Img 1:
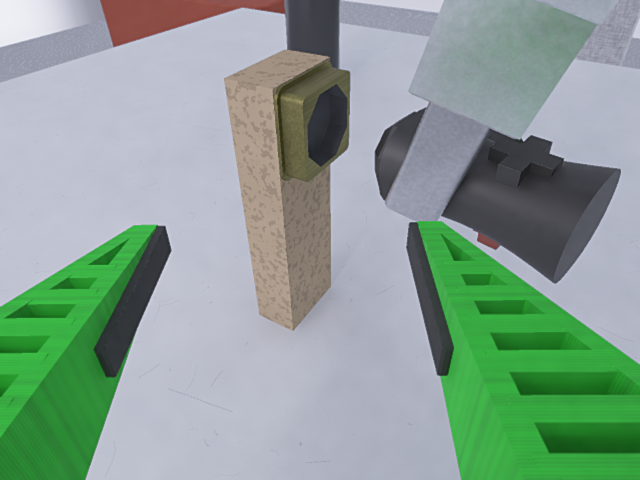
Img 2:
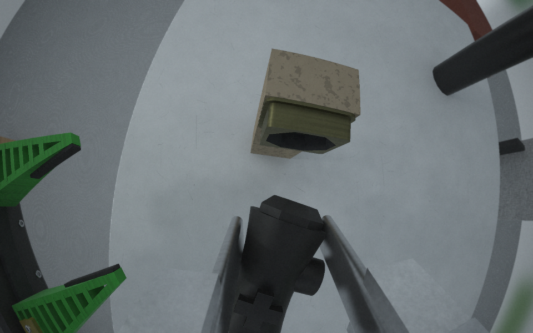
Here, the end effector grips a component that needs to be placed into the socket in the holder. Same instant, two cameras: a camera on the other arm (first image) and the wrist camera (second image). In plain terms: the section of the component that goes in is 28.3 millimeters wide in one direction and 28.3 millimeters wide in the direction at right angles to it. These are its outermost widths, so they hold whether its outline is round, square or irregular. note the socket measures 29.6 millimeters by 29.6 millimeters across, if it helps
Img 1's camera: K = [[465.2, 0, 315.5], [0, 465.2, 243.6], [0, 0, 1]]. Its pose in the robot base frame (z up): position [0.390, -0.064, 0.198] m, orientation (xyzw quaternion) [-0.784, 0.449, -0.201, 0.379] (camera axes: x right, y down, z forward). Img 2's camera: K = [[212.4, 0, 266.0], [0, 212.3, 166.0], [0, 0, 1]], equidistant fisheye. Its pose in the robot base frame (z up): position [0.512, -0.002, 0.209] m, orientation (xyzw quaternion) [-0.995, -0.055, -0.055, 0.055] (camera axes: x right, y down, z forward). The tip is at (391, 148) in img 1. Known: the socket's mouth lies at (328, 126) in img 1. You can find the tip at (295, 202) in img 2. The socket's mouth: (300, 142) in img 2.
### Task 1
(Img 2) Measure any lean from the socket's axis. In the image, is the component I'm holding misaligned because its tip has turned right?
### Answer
Yes

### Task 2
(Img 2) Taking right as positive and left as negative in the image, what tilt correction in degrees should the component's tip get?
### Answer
-12.6°

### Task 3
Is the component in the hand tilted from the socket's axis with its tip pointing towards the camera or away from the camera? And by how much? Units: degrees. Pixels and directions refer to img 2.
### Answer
away, 3.0°

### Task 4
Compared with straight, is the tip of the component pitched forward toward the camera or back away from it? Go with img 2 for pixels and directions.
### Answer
The tip is pitched back away from the camera.

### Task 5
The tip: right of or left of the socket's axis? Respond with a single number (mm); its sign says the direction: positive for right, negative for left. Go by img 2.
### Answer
1

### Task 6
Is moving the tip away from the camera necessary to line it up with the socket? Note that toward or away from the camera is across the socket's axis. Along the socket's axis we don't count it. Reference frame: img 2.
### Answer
no
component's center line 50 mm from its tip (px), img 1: (520, 201)
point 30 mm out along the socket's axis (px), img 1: (400, 144)
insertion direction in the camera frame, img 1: [-0.85, -0.32, 0.43]
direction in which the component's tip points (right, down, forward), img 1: [-0.71, -0.44, 0.56]
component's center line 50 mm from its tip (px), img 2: (257, 298)
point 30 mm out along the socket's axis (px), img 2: (292, 210)
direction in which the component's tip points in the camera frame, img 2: [0.34, -0.93, 0.13]
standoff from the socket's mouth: 26 mm
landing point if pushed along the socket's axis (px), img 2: (301, 144)
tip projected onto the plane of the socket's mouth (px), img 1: (330, 133)

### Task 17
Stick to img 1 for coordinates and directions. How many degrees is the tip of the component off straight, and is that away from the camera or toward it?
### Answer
11.2°, away from the camera

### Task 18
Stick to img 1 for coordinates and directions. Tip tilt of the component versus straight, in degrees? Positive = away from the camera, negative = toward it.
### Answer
+11.2°
